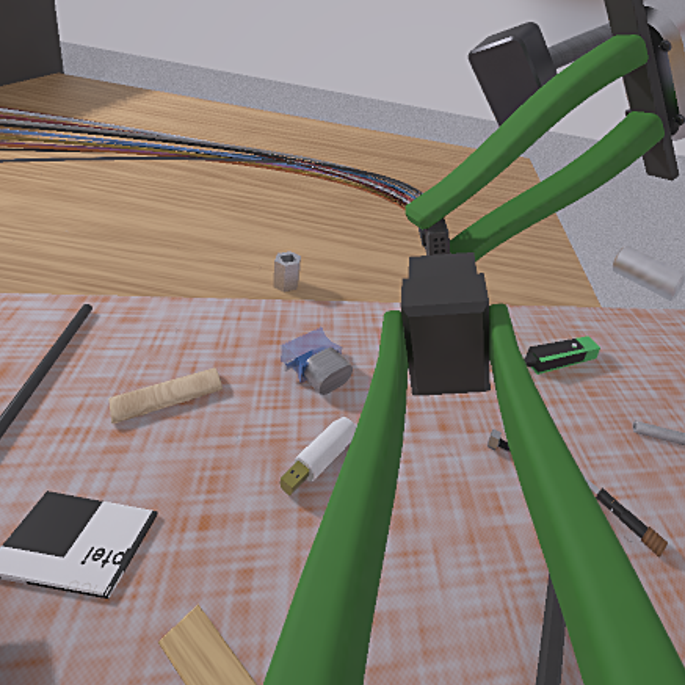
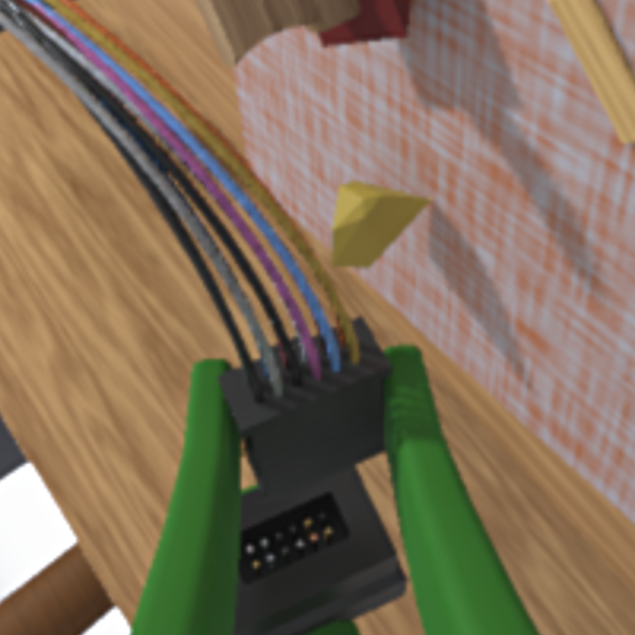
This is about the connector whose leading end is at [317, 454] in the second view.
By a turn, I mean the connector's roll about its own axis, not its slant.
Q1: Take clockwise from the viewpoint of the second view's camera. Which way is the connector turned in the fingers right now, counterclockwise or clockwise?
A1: counterclockwise

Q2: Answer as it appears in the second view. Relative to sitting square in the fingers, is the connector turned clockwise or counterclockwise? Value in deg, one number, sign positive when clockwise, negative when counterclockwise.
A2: -20

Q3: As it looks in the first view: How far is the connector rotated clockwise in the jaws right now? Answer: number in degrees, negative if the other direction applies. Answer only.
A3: 20

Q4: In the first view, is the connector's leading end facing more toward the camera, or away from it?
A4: toward

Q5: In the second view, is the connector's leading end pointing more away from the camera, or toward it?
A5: away
